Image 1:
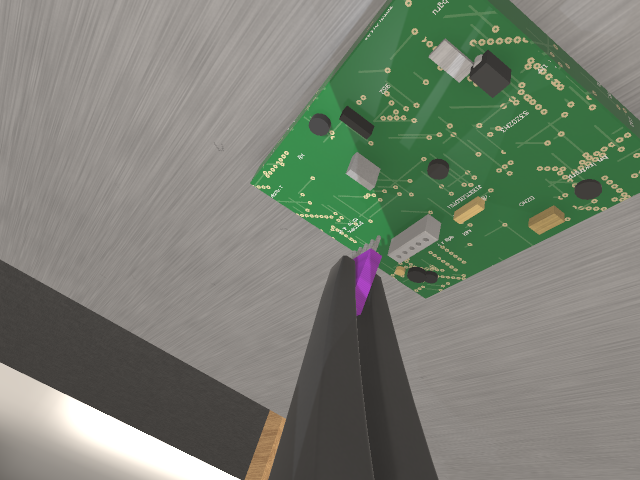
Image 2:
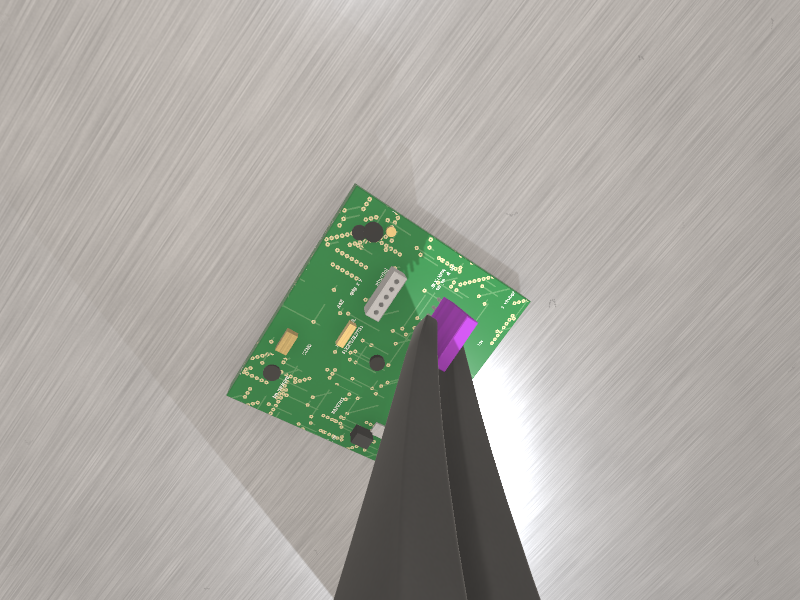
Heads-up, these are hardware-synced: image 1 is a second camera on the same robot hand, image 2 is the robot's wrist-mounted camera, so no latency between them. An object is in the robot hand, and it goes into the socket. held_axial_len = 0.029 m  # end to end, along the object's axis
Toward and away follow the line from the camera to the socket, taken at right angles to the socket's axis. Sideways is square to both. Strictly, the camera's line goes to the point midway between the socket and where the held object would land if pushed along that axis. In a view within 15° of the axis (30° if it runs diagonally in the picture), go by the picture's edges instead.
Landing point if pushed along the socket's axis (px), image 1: (371, 230)

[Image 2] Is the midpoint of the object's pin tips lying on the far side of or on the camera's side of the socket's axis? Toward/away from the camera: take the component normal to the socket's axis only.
Far side
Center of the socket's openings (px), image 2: (386, 297)
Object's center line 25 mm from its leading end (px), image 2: (451, 339)
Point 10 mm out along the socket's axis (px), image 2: (390, 306)
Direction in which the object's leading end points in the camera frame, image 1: [0.36, -0.75, 0.56]
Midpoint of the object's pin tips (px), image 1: (366, 244)

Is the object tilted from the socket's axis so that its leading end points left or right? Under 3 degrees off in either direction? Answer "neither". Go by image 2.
Left

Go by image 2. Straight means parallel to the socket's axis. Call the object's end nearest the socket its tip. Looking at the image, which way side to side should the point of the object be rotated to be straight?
Right
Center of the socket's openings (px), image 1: (411, 248)
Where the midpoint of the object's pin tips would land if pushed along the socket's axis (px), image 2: (424, 308)
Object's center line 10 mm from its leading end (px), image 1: (357, 268)
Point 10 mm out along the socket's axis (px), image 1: (406, 271)
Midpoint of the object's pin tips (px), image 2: (428, 315)

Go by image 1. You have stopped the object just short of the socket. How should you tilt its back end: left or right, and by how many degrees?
Right, 4.3°

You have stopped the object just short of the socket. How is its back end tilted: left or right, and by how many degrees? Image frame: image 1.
Left, 4.3°
